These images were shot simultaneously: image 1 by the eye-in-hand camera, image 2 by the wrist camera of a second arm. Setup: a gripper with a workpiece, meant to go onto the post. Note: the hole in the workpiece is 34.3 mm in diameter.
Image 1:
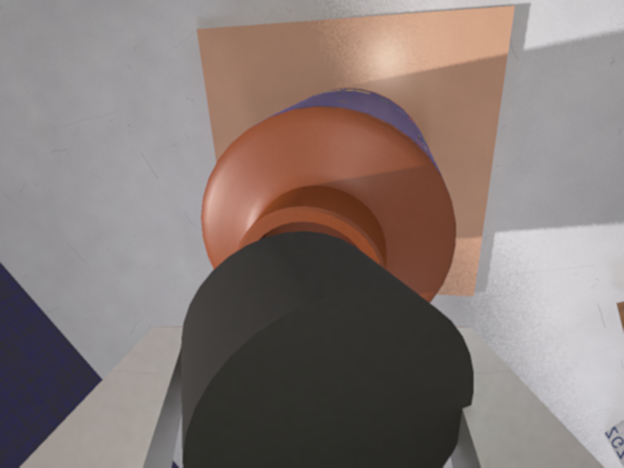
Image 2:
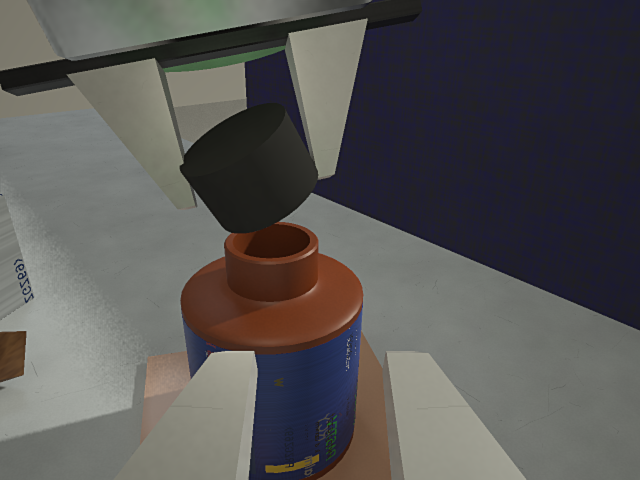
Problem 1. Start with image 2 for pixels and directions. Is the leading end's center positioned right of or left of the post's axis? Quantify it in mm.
0.6 mm left
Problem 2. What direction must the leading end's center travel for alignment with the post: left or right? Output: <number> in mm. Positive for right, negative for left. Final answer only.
0.6
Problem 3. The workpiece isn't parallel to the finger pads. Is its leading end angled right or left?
right
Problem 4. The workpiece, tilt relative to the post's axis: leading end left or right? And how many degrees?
27 degrees right
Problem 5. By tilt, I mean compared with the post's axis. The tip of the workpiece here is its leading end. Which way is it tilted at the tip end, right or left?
right
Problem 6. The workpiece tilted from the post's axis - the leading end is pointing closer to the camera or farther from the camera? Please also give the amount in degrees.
10 degrees farther
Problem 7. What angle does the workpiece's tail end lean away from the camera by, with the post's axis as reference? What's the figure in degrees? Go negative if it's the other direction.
-10
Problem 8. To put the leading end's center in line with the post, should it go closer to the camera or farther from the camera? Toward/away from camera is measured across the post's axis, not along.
closer
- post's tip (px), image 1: (307, 280)
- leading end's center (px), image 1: (293, 332)
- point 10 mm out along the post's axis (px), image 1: (298, 307)
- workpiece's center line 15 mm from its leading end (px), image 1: (321, 387)
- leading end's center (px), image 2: (268, 195)
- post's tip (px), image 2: (271, 239)
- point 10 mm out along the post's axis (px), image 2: (270, 213)
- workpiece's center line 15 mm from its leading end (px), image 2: (245, 160)
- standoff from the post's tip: 16.6 mm
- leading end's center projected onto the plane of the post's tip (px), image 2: (270, 239)
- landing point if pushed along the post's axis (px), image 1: (309, 284)
